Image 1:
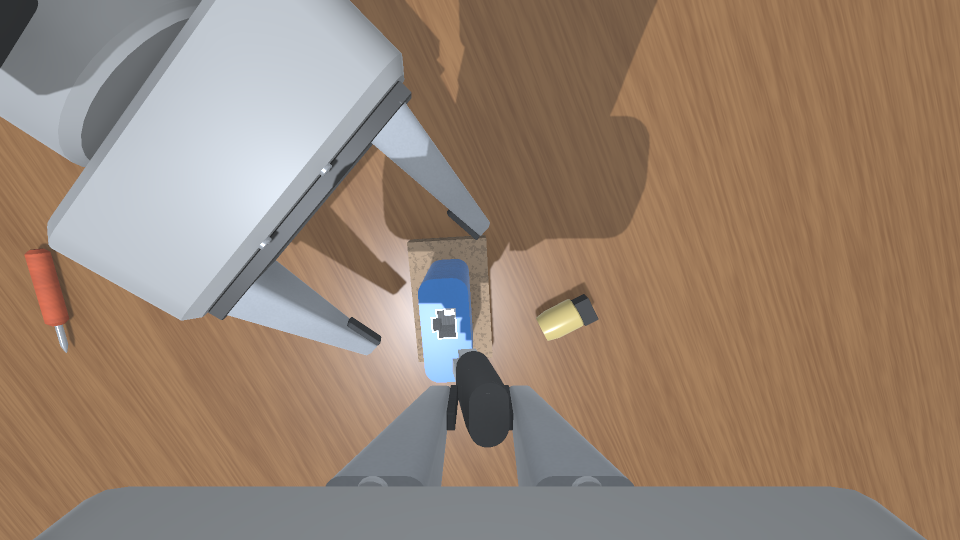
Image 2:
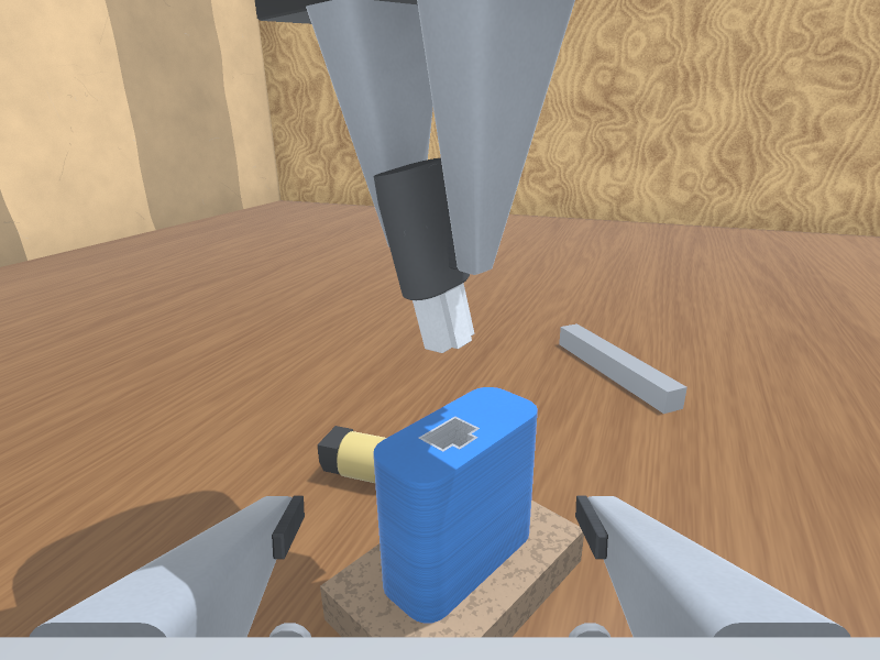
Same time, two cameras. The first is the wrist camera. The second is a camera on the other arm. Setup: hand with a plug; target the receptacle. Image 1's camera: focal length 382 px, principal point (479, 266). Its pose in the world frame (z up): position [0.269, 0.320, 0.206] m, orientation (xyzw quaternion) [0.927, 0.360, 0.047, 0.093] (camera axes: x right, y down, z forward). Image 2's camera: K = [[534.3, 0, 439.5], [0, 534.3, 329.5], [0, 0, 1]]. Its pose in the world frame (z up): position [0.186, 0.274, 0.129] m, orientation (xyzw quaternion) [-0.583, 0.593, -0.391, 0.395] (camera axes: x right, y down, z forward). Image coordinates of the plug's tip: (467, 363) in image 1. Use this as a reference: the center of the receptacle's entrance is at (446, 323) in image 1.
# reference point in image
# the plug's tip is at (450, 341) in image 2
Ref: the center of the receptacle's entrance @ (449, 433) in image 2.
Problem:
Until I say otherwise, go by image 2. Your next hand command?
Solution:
Swing the plug's rear end 12 degrees right, pivoting on its tip. Twist it 3 degrees counterclockwise, as seen from its rear end. Shift the plug 12.4 mm towards the camera. Then slide it straight in.
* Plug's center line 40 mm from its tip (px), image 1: (486, 409)
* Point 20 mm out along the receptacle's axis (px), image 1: (443, 343)
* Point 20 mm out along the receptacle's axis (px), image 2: (448, 360)
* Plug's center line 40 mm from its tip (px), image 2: (412, 184)
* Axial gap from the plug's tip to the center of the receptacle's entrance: 19.2 mm
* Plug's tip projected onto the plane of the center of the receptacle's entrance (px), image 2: (450, 407)
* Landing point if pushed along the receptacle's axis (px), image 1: (467, 343)
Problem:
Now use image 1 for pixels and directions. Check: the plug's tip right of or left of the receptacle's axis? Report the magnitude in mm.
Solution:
Right, 9.6 mm
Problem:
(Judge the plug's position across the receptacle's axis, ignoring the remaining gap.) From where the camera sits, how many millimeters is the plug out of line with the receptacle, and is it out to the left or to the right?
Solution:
9.6 mm, to the right
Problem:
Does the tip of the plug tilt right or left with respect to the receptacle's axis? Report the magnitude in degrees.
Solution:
Left, 7 degrees
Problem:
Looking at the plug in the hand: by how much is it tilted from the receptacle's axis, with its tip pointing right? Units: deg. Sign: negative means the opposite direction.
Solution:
-7
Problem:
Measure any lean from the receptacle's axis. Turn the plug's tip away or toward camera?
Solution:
toward
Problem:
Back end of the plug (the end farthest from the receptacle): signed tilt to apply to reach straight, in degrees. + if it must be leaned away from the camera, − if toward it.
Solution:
10°
